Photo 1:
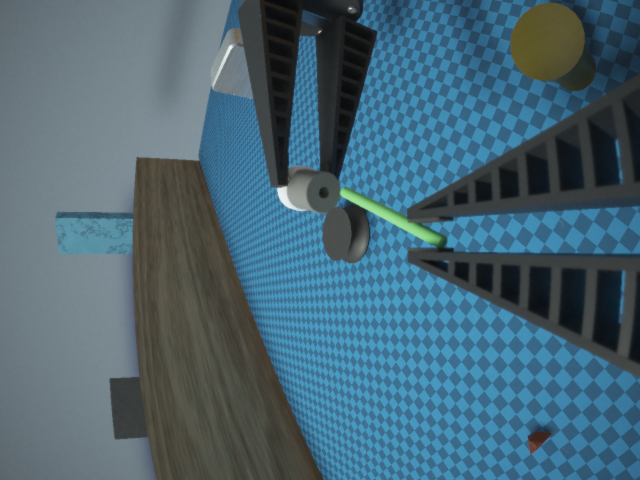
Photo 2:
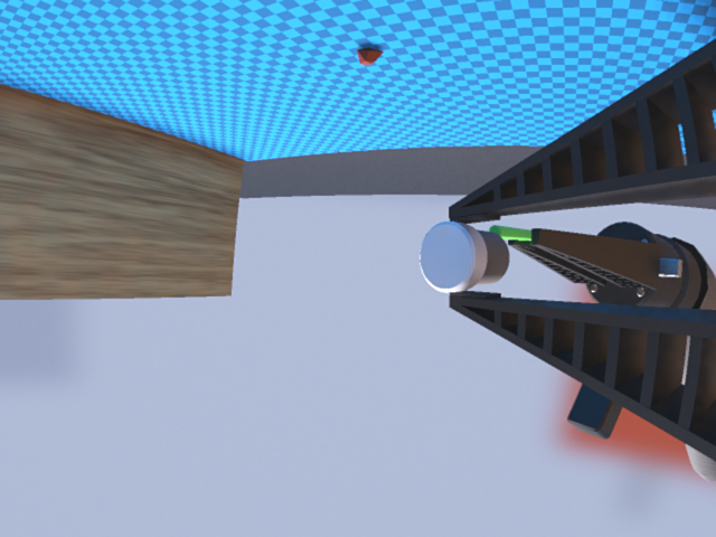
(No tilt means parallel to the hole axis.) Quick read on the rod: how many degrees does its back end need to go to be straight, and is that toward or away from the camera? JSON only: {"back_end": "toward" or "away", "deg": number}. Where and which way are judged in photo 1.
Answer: {"back_end": "toward", "deg": 2.9}

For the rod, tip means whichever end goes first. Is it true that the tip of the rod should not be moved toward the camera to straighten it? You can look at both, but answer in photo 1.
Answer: Yes

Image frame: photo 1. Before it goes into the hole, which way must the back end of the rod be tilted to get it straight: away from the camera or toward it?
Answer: The back end must be tilted 2.9° toward the camera.

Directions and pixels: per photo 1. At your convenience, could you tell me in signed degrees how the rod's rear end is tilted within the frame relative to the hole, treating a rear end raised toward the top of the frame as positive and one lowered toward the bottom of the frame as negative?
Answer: -10.3°

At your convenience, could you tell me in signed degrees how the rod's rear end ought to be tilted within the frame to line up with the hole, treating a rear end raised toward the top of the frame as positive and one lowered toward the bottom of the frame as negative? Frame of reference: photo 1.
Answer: +10.3°

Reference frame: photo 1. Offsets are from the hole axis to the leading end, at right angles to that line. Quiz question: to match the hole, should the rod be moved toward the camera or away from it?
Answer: Toward it

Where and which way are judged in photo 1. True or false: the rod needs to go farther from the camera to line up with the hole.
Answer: False

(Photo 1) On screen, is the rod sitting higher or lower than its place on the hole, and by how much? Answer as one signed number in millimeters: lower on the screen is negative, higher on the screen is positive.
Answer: +2 mm

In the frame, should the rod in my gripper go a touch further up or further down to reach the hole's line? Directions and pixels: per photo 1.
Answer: down

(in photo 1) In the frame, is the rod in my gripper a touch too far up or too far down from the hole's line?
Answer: up
